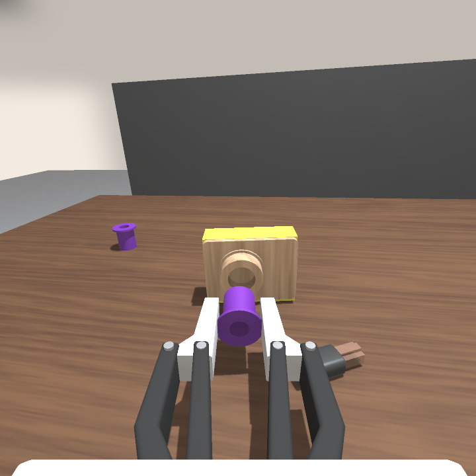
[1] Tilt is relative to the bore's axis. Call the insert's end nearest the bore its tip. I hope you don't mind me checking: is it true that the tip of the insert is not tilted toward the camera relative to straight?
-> No

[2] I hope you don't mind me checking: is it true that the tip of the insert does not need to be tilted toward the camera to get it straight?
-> Yes

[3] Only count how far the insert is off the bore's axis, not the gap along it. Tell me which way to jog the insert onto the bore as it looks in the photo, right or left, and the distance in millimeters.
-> Right, 1.8 millimeters

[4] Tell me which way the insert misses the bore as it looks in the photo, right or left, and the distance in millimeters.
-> Left, 1.8 millimeters
